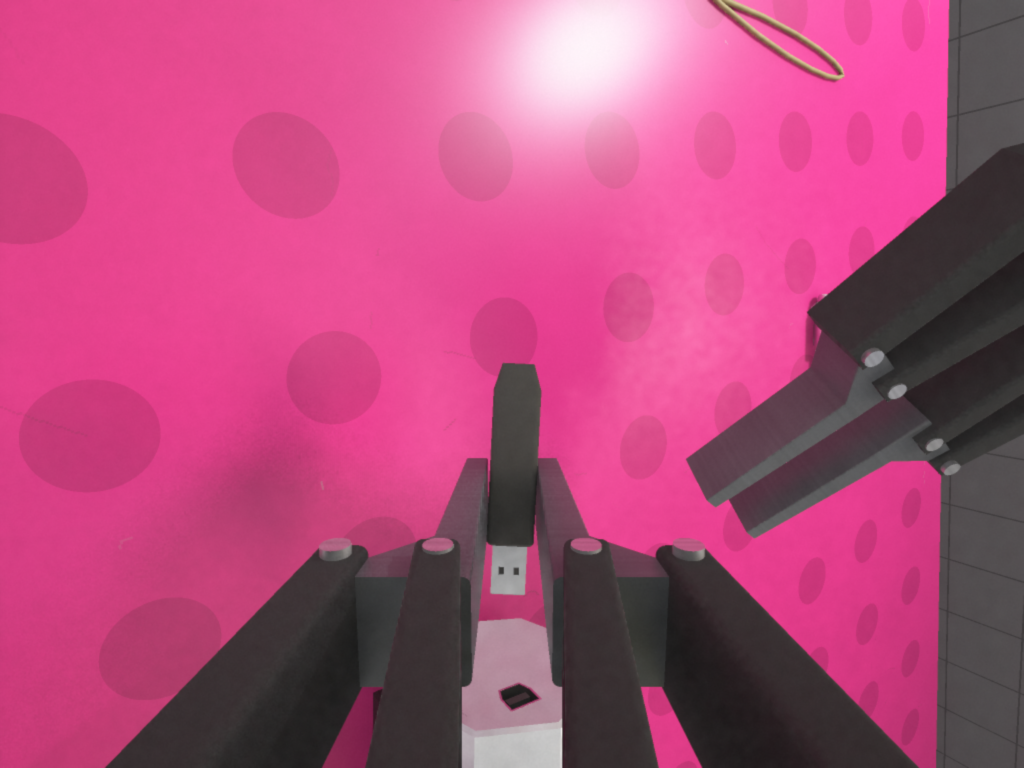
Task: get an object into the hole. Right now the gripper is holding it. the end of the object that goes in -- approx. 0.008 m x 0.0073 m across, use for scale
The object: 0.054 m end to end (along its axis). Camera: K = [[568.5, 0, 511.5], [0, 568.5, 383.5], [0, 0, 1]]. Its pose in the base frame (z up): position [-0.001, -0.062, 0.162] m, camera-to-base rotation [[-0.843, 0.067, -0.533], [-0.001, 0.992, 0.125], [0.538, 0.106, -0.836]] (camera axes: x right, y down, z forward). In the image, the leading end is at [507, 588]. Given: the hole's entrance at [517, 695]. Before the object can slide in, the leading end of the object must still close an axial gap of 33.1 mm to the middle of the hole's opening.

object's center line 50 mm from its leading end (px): [517, 380]
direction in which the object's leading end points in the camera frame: [-0.05, 1.00, 0.05]
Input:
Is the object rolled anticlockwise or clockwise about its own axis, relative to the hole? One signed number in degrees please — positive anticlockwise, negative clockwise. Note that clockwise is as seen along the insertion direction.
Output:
-32
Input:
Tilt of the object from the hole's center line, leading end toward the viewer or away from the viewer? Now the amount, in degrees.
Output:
toward, 4 degrees
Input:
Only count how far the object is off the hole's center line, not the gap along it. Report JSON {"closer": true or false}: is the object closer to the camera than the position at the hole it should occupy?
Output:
{"closer": true}
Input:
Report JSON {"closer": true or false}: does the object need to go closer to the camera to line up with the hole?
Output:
{"closer": false}
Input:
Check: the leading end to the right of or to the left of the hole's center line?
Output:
left
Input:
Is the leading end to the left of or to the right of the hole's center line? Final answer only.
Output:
left
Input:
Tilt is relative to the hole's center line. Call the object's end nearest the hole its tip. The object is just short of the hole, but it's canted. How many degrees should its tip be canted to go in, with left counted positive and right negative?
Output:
-2°
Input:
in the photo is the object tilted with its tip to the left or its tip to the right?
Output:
left
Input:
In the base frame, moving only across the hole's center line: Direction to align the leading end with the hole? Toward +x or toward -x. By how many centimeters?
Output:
-x, 0.70 cm
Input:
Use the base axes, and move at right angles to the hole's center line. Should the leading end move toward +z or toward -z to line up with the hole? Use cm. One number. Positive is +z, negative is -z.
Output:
-0.50
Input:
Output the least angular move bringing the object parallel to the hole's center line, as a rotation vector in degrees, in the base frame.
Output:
[-2, 0, 3]
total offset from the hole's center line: 0.86 cm
